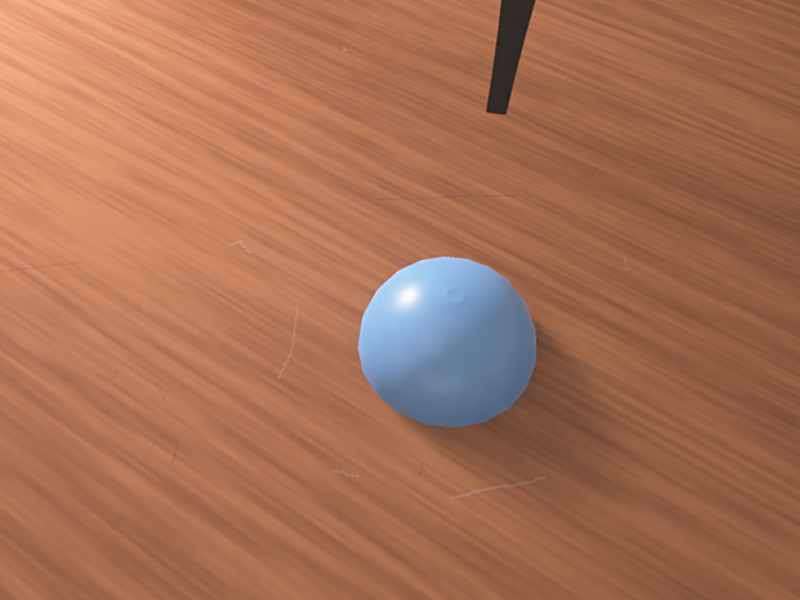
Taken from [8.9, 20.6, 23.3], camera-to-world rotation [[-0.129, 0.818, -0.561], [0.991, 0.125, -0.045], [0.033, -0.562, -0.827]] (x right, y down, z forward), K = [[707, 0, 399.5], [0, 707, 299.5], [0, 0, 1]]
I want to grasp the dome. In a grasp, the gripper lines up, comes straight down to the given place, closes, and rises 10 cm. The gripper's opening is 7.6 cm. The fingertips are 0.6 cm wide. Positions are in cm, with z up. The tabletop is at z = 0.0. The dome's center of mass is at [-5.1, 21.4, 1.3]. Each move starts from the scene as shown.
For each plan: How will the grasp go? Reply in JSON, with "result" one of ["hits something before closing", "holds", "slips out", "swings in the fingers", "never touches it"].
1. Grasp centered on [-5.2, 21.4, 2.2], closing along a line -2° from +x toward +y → {"result": "slips out"}
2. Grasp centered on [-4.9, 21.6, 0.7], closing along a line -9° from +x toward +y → {"result": "holds"}
